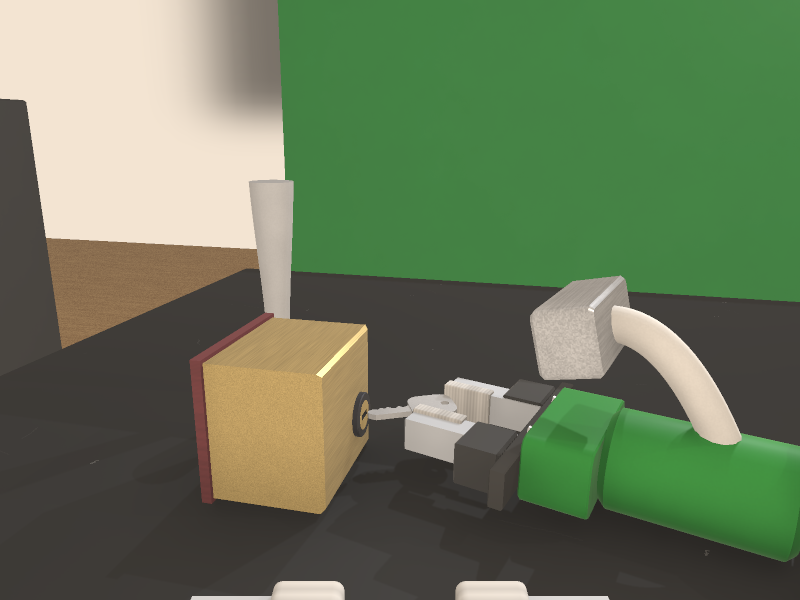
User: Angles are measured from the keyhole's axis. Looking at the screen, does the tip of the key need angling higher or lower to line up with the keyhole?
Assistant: Higher

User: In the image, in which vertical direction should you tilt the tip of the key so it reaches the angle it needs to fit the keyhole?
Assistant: Up

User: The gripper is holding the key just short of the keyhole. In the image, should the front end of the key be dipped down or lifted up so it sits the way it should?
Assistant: up

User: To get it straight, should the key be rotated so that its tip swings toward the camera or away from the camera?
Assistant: Away from the camera

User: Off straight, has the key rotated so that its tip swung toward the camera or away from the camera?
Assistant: Toward the camera
